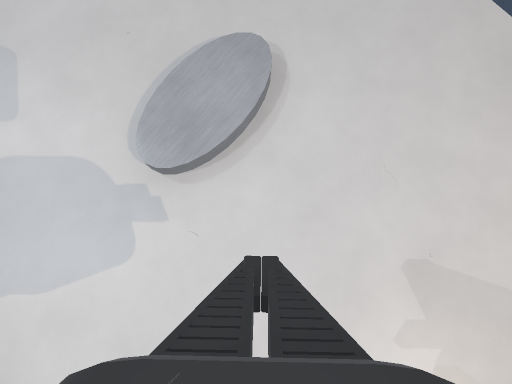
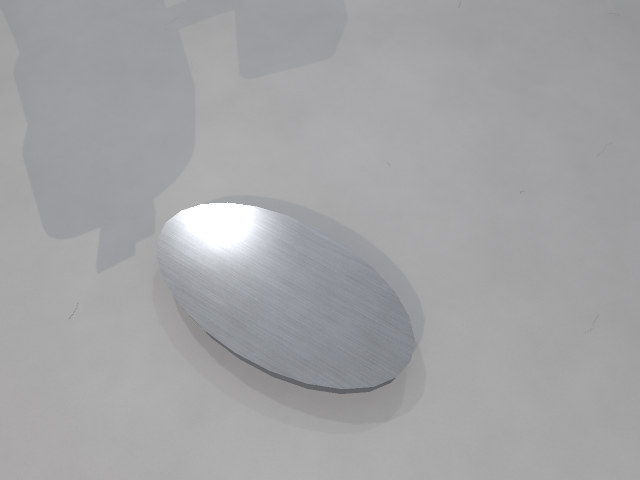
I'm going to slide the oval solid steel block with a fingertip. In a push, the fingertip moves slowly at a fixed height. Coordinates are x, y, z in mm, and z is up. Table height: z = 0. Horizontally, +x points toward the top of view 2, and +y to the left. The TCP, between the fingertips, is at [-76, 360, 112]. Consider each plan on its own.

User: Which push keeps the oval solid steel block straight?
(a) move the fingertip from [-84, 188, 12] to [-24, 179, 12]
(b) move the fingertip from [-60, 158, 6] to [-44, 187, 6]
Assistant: (b)

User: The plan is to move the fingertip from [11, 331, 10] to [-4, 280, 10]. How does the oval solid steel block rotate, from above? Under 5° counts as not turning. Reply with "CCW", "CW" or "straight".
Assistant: straight

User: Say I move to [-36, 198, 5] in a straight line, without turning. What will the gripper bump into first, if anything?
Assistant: The oval solid steel block

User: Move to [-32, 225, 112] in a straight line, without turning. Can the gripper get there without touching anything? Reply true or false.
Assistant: true

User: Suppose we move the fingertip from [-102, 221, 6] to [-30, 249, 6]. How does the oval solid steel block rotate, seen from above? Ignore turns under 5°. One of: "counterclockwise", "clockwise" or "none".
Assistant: clockwise

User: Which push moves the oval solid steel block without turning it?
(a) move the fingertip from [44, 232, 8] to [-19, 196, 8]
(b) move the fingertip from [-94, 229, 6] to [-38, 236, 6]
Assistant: (b)

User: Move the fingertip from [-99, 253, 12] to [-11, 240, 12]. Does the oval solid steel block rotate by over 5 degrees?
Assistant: No

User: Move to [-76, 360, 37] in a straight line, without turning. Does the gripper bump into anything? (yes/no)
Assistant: no
